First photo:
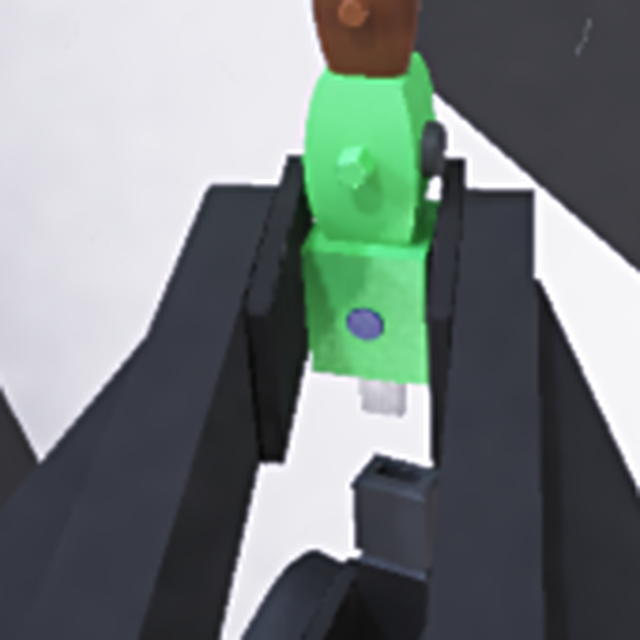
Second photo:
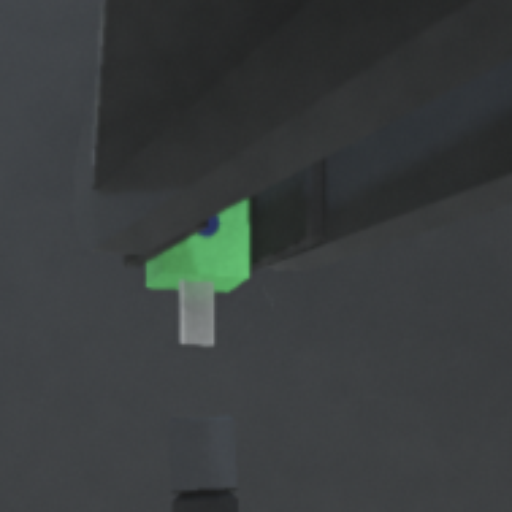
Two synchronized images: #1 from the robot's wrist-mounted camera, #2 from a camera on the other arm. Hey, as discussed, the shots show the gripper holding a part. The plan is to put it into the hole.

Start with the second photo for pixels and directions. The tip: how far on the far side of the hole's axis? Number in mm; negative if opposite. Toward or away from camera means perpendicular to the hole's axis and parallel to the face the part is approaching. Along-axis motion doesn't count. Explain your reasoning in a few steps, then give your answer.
The second photo: tip at [196, 345], hole at [200, 419]
The first photo: tip at [384, 410], hole at [398, 472]
Let g be the gap along the axis, d the offset away from the second photo's camera, and s the offset to the right in the second photo
s ≈ 0.0 mm
In the second photo it looks 7.5 mm out along the axis: 0.99 g - 0.15 d = 7.5
In the first photo it looks 4.8 mm out along the axis: 0.8 g + 0.53 d - 0.29 s = 4.8
Solving: g = 7.3 mm, d = -1.9 mm
So: -1.9
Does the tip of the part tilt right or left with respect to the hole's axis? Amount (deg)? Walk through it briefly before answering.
Tip at [196, 345]
10 mm back along its center line: [196, 245]
If it were straight, that would be at [191, 248]
The difference has a component of 4.7 px right
At about 9.93 px/mm, that's 4.7 / 9.93 = 0.5 mm
Its rear end leans asin(0.5 / 10) = 3° that way, so its tip points left
So: Left, 3 degrees
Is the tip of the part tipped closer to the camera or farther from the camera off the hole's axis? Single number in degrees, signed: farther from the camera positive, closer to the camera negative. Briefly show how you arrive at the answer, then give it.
Tip at [196, 345]
10 mm back along its center line: [196, 245]
If it were straight, that would be at [191, 248]
The difference has a component of 2.7 px closer to the camera
At about 3.1 px/mm, that's 2.7 / 3.1 = 0.9 mm
Its rear end leans asin(0.9 / 10) = 5° that way, so its tip points farther from the camera
So: 5
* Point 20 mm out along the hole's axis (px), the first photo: [389, 255]
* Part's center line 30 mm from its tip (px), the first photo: [368, 66]
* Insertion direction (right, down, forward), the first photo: [0.01, 0.91, 0.42]
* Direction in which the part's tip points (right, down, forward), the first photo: [0.01, 0.86, 0.51]
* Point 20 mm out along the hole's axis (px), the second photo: [190, 228]
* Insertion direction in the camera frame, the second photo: [0.06, 1.00, -0.08]
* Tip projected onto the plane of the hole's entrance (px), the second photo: [200, 417]
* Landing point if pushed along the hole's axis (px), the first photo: [388, 486]
